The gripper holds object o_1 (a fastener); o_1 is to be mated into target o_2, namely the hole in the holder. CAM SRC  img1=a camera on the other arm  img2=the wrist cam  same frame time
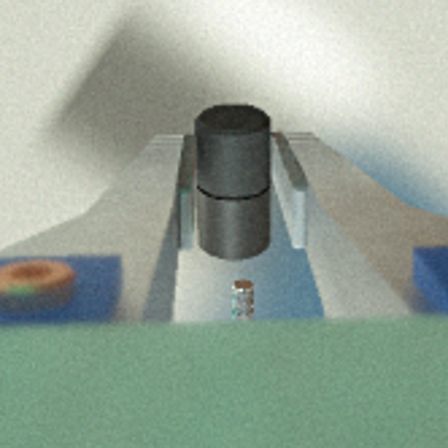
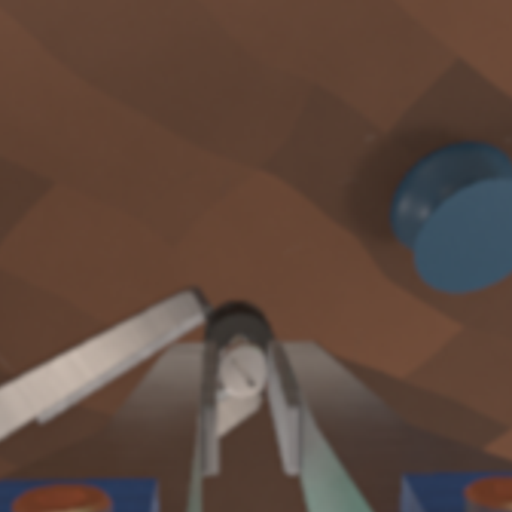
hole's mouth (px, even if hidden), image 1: (234, 242)
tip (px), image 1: (243, 284)
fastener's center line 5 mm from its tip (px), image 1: (242, 308)
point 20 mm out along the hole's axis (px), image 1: (235, 337)
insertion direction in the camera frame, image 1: [-0.01, -0.92, -0.38]
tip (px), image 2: (240, 347)
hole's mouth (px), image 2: (240, 349)
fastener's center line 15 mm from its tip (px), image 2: (242, 366)
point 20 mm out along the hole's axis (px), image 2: (243, 367)
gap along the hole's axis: 9.2 mm
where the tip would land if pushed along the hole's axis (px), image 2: (238, 340)
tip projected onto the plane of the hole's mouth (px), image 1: (243, 240)
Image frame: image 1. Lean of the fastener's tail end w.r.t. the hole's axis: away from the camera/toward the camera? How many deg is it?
toward, 2°
